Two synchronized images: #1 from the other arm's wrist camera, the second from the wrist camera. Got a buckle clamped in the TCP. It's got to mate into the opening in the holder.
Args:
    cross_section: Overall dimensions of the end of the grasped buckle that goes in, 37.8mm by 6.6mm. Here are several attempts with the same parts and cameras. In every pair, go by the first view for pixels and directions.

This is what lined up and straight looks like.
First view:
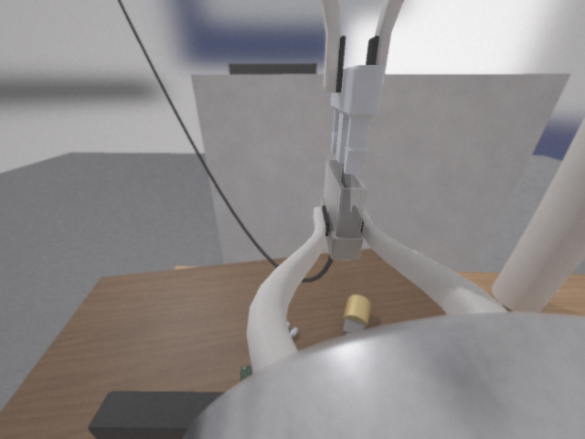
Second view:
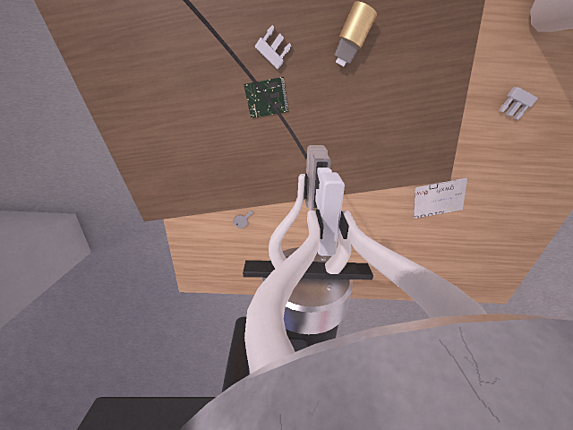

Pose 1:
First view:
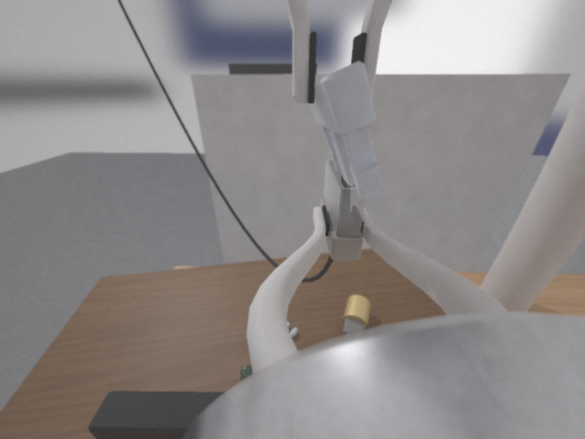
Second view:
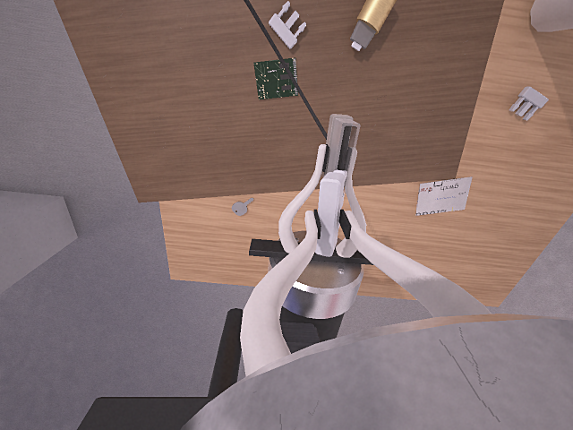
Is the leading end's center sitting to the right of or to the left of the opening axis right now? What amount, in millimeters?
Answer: 5.0 mm right

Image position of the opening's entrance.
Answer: (343, 171)

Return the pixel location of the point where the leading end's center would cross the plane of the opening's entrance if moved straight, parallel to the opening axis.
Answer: (354, 190)

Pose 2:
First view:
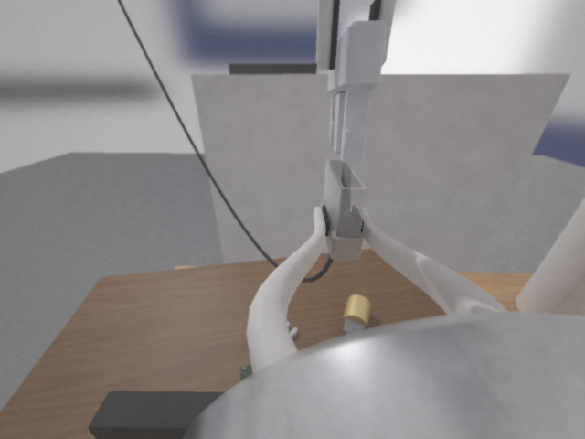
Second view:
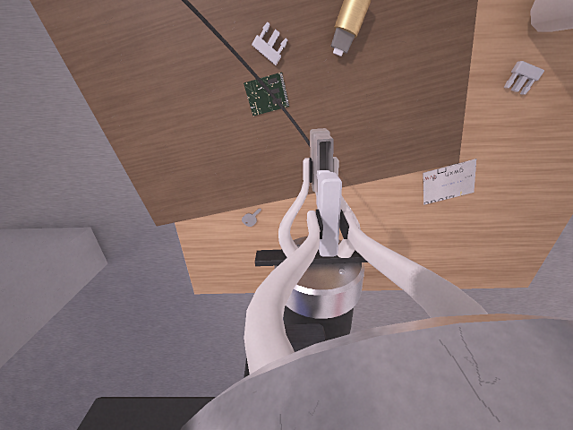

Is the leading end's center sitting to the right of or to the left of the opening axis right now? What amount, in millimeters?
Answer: 0.9 mm left

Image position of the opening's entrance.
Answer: (343, 171)

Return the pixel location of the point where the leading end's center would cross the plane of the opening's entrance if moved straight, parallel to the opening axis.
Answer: (340, 181)

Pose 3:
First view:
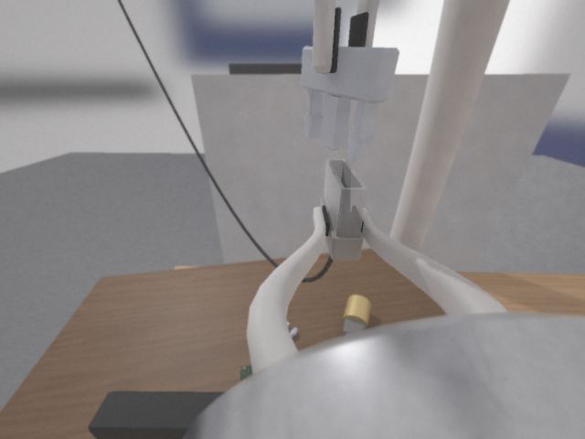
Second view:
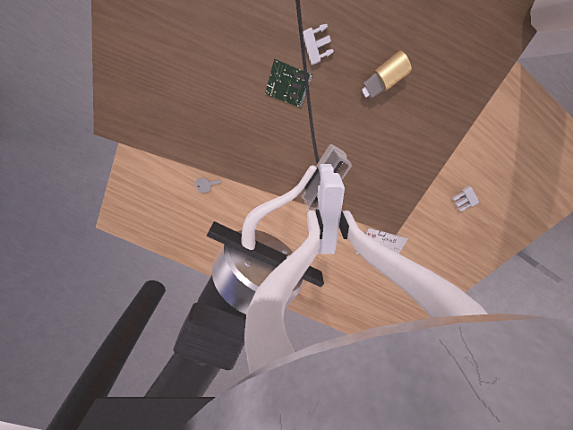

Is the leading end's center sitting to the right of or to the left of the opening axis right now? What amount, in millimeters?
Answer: 5.6 mm left

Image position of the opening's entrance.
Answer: (343, 171)

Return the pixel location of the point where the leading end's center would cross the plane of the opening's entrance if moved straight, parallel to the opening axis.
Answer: (330, 171)
